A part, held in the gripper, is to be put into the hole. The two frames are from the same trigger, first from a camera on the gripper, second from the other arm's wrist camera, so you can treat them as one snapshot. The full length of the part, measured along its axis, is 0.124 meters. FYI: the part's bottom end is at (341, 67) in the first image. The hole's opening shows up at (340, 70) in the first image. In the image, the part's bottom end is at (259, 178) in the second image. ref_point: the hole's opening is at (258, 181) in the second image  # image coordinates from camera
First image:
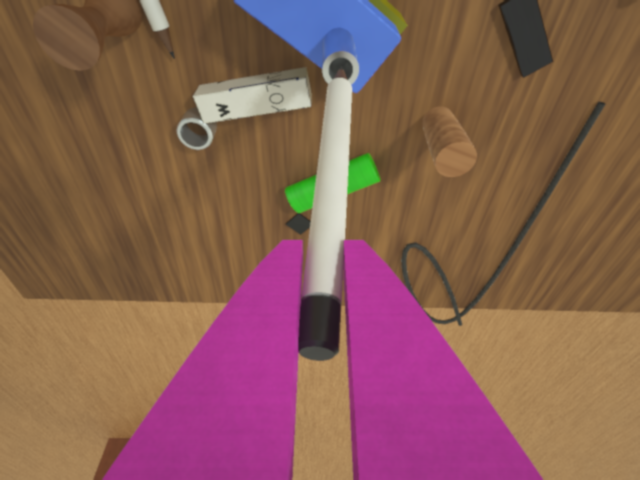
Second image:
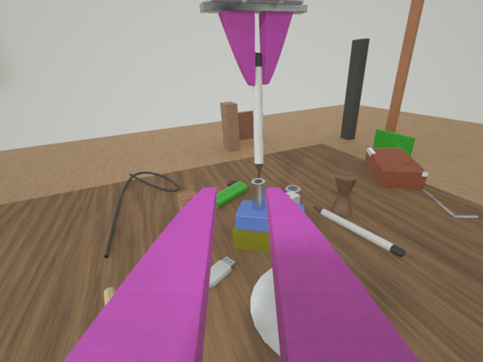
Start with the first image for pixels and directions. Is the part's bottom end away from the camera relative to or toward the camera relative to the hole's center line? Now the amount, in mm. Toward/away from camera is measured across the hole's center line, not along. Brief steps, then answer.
The first image: leading end at (341, 67), hole at (340, 70)
The second image: leading end at (259, 178), hole at (258, 181)
Let g be the gap along the axis, d the offset away from the first image's camera, and s the offset to the right in the first image
s ≈ 0.4 mm
In the first image it looks -1.0 mm out along the axis: 0.34 g + 0.94 d = -1.0
In the second image it looks 3.4 mm out along the axis: 0.9 g + 0.36 d - 0.24 s = 3.4
Solving: g = 5.0 mm, d = -2.9 mm
Answer: toward, 2.9 mm
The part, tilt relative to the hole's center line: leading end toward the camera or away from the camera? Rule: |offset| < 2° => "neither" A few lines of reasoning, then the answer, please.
If it were straight, the part would be seen about 20° from end-on
It's seen about 27° from end-on
Its rear end leans 27 - 20 = 7° away from the camera, so its leading end points toward the camera
Answer: toward
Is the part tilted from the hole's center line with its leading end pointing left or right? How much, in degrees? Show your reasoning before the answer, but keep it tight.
Leading end at (341, 67)
50 mm back along its center line: (335, 140)
If it were straight, that would be at (347, 123)
The difference has a component of 13.5 px left
At about 3.03 px/mm, that's 13.5 / 3.03 = 4.5 mm
Its rear end leans asin(4.5 / 50) = 5° that way, so its leading end points right
Answer: right, 5°
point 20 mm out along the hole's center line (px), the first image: (342, 88)
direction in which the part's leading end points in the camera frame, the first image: [0.07, -0.77, 0.64]
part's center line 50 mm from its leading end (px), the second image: (258, 132)
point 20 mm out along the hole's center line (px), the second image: (257, 164)
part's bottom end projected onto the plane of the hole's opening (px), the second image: (259, 182)
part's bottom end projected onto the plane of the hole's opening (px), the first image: (341, 63)
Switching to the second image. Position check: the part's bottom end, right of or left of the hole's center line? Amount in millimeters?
right, 1.3 mm
